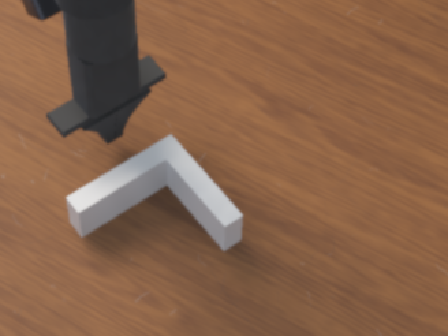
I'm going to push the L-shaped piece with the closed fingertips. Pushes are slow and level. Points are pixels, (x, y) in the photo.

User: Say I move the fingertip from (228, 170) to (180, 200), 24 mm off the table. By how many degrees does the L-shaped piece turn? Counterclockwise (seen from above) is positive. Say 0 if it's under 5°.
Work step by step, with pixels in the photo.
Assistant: In the photo, it goes mostly left.
The center of mass is at (160, 191). Projected to the push's height, it's at (159, 186).
The push's line passes below the center of mass.
Pushing left, below the center of mass, turns it clockwise.
Answer: -15
